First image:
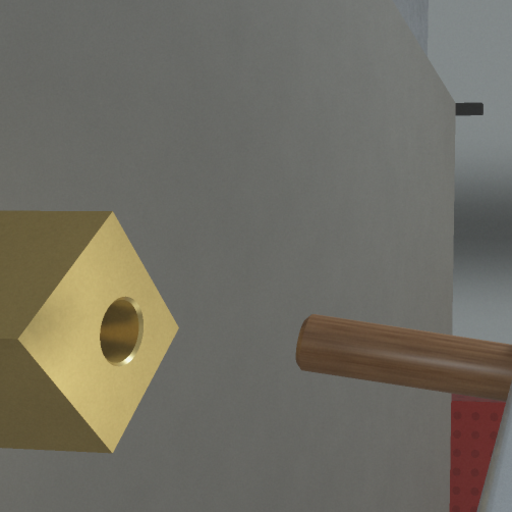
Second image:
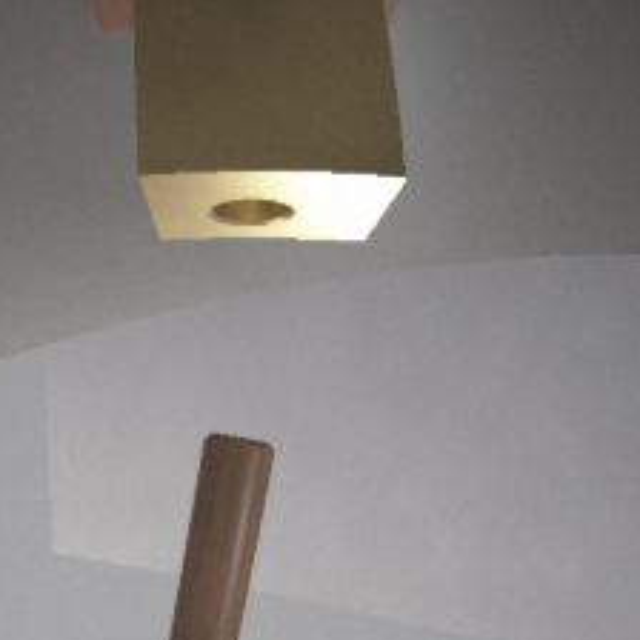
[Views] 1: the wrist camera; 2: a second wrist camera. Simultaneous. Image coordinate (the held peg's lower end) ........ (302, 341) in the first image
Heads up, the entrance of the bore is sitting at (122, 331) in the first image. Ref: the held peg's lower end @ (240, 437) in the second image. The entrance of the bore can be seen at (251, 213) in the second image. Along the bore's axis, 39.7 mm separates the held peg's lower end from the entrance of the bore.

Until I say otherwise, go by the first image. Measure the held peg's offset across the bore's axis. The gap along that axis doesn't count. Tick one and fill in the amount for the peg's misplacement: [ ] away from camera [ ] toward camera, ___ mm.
Away from camera, 3.0 mm
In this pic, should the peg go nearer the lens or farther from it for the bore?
Nearer
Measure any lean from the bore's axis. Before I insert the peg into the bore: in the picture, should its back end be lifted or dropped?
Lifted
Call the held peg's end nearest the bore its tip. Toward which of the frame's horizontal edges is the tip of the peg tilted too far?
Toward the top edge
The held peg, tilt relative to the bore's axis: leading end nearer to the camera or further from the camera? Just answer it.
nearer
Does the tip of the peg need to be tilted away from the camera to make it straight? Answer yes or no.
yes
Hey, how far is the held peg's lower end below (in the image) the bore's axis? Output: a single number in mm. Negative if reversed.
1.1
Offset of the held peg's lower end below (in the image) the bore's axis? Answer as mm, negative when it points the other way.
1.1
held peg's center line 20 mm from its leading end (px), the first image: (394, 355)
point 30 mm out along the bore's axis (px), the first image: (254, 334)
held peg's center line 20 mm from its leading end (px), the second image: (220, 551)
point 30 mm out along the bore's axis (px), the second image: (258, 381)
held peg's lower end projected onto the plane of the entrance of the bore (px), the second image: (233, 215)
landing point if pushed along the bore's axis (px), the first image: (130, 336)
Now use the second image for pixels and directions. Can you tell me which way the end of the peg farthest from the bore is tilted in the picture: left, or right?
Left
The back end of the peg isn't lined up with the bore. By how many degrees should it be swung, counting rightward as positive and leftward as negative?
+11°
